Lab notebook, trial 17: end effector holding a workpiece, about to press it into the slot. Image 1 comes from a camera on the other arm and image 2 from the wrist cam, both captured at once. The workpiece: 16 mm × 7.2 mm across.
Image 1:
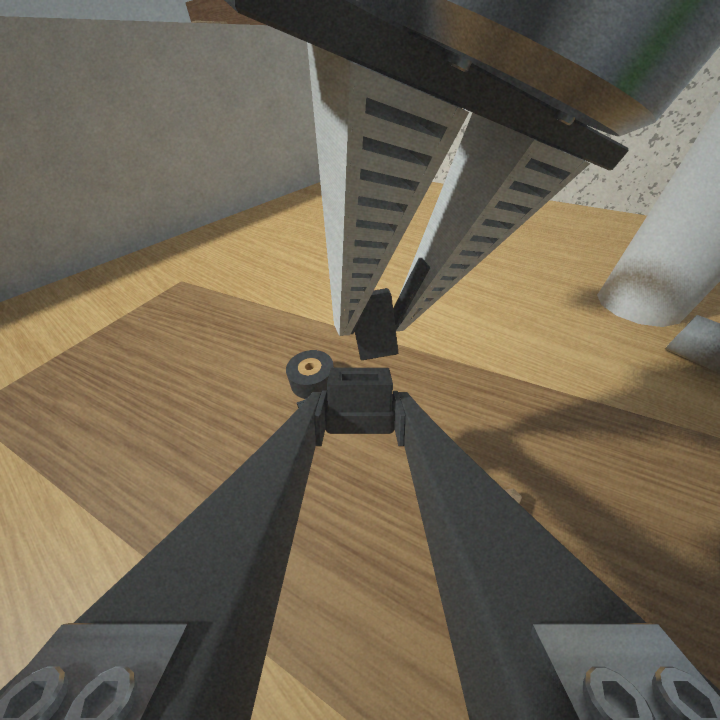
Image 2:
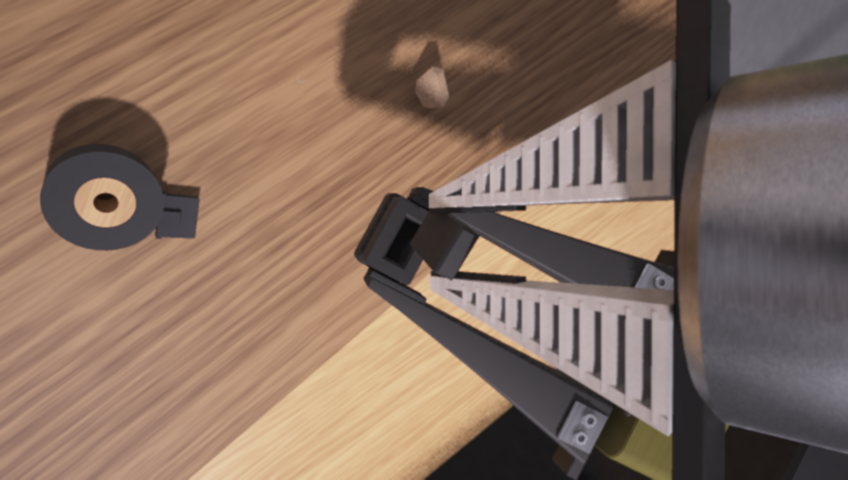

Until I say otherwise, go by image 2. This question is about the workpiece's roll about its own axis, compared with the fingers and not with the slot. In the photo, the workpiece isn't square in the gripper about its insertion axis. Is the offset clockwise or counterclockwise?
Clockwise

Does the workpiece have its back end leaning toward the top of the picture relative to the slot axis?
No

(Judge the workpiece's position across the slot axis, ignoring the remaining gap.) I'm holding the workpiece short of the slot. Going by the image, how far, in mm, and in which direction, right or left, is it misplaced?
6 mm, right

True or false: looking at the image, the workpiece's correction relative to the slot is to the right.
False

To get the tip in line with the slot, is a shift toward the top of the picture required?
No
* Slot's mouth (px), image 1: (359, 375)
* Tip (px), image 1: (378, 354)
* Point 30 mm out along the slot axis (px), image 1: (359, 308)
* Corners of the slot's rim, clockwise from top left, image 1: (341, 372), (378, 372), (379, 379), (340, 379)
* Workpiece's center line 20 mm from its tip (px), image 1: (371, 310)
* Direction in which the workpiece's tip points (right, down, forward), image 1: [0.17, 0.85, 0.50]
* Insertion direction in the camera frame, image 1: [0.00, 0.93, 0.37]
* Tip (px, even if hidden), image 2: (429, 227)
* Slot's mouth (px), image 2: (405, 241)
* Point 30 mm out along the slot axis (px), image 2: (427, 251)
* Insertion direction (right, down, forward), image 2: [-0.26, -0.10, 0.96]
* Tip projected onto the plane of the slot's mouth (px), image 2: (421, 225)
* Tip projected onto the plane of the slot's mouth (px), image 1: (378, 377)
